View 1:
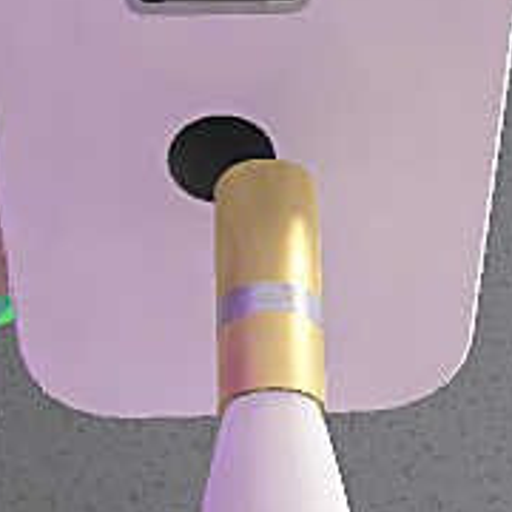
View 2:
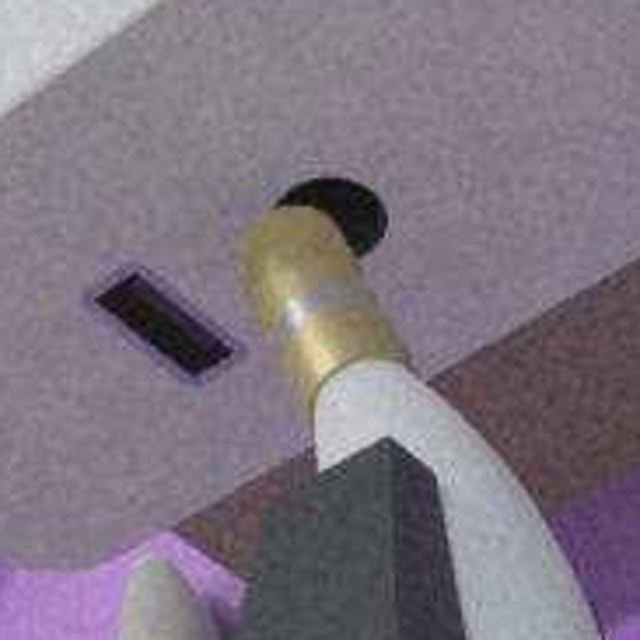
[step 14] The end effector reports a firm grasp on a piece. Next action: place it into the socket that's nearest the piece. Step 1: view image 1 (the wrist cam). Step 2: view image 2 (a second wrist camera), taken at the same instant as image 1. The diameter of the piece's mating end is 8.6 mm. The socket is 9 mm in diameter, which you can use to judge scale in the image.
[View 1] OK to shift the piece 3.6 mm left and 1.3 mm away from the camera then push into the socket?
Not yet. Swing the piece's tail end 18 degrees toward the camera, pivoting on its tip. Then make that move, and slide it straight in.
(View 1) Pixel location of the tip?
(265, 187)
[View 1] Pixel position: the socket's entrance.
(221, 160)
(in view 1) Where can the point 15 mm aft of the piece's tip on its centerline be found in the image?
(270, 347)
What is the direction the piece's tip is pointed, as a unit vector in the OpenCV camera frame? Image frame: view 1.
[-0.03, -0.94, 0.35]
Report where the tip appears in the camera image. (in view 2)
(288, 252)
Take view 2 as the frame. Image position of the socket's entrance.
(329, 222)
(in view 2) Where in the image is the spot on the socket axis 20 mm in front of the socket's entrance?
(338, 403)
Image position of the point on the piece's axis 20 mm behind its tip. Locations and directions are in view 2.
(363, 397)
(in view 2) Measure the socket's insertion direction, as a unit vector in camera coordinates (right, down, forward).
[-0.08, -0.76, 0.64]
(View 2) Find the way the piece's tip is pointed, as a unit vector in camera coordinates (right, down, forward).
[-0.33, -0.61, 0.72]
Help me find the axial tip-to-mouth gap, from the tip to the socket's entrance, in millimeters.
5.6
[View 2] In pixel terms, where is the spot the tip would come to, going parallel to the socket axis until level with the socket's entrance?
(287, 204)
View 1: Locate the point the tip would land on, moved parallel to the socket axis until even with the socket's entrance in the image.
(262, 145)
